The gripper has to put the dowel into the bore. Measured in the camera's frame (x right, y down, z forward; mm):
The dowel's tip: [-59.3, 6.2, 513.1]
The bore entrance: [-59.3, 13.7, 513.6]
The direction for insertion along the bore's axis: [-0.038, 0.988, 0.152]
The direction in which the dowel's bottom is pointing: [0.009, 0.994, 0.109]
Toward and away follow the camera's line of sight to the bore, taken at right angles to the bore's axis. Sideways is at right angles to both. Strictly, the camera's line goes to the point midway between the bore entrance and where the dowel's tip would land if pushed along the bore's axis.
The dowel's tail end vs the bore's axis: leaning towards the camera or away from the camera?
Away

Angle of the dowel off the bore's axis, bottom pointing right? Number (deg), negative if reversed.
+2

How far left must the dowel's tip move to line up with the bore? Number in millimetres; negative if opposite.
-0.2

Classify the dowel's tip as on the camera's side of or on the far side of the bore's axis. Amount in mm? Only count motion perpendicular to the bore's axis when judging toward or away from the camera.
0.7 mm to the far side
